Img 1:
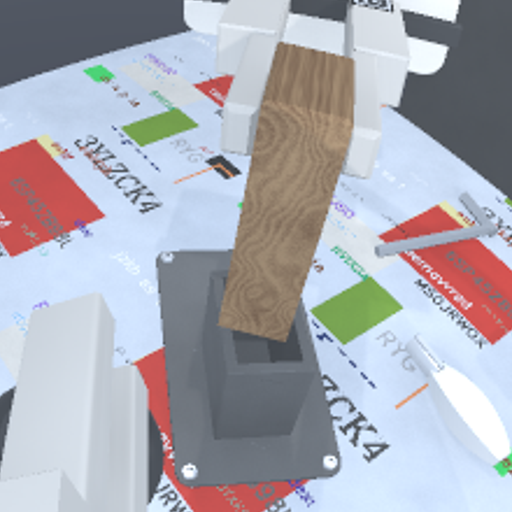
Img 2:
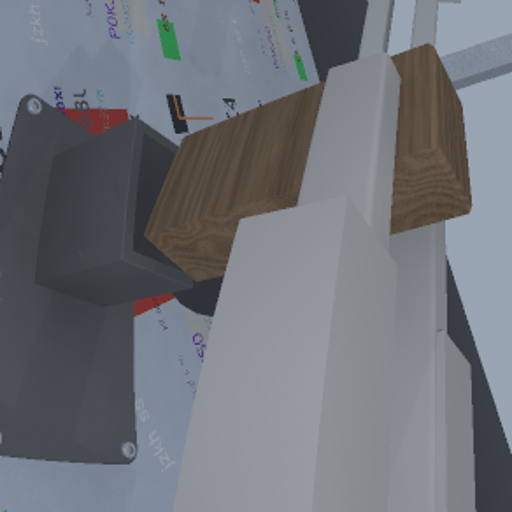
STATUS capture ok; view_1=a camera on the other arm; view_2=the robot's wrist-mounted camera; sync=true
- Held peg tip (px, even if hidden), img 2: (185, 207)
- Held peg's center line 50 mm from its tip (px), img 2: (322, 163)
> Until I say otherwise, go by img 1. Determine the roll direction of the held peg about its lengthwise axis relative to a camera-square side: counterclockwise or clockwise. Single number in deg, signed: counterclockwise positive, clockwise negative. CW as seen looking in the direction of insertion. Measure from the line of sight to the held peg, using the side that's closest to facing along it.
2
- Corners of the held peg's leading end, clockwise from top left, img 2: (181, 143), (219, 185), (191, 276), (144, 235)
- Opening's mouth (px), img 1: (261, 317)
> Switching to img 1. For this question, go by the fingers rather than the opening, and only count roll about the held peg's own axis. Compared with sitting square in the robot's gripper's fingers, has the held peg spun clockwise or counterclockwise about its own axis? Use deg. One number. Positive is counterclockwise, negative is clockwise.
0
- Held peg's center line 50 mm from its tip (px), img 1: (288, 183)
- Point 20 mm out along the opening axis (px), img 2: (210, 186)
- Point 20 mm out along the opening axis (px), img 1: (270, 280)
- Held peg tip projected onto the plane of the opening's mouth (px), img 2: (165, 214)
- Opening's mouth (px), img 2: (163, 202)
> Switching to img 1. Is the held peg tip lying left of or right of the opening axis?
Left
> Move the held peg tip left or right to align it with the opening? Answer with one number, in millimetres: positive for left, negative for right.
-2.5
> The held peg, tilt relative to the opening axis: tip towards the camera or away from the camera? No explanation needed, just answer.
Towards
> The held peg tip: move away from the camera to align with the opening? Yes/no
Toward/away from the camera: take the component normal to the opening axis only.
No
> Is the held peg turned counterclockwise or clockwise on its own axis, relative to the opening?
Clockwise
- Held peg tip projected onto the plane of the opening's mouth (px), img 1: (256, 310)
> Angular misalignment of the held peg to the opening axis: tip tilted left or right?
Left
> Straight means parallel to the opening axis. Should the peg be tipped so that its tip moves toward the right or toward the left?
Its tip should move toward the right.
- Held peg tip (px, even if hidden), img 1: (259, 294)
